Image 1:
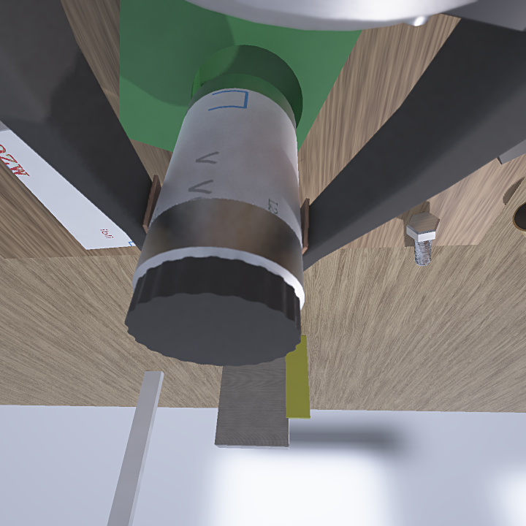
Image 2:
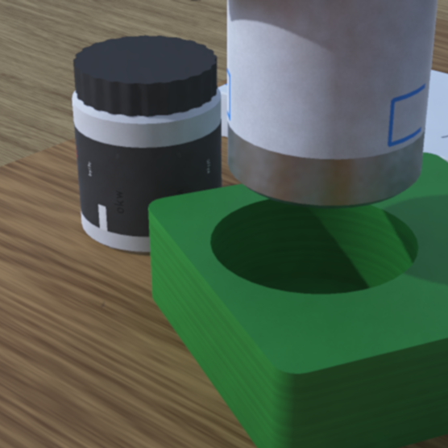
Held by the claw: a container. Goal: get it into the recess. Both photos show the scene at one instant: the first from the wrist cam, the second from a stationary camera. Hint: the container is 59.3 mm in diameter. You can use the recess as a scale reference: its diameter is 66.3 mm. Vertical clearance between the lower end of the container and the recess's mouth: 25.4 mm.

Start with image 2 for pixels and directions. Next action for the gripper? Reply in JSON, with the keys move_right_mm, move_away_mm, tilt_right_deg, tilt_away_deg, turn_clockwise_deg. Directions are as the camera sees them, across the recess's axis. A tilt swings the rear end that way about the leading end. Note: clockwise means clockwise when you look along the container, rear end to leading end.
{"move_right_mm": -2.1, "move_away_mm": -0.2, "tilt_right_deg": 0, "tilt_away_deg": 0, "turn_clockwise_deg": 0}
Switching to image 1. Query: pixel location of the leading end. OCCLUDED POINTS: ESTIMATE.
(241, 129)
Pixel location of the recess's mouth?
(247, 107)
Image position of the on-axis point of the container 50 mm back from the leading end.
(233, 191)
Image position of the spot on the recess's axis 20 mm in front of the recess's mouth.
(244, 126)
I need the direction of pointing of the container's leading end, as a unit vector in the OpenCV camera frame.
[0.03, -0.81, 0.59]
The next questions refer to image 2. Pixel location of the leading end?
(324, 168)
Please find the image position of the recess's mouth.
(314, 240)
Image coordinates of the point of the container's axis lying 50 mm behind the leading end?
(331, 6)
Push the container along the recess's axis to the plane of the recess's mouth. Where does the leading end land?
(320, 241)
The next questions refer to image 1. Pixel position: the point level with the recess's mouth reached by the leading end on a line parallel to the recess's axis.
(244, 105)
